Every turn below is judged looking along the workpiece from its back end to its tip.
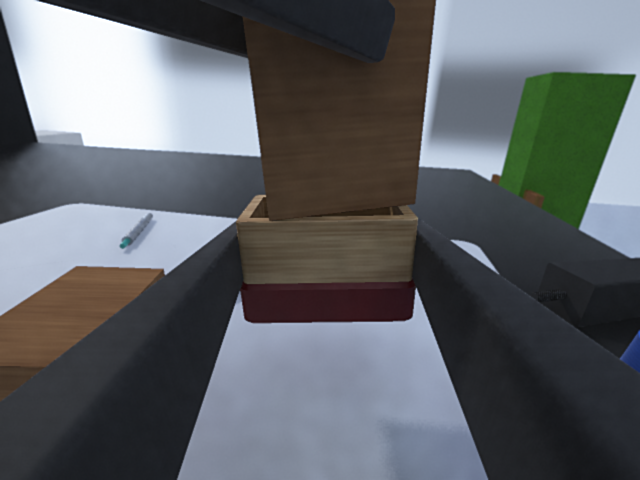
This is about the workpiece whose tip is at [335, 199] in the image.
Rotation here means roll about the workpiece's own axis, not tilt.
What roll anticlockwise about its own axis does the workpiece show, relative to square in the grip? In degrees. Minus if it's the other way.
-23
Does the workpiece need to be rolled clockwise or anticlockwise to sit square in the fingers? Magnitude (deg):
23 degrees anticlockwise
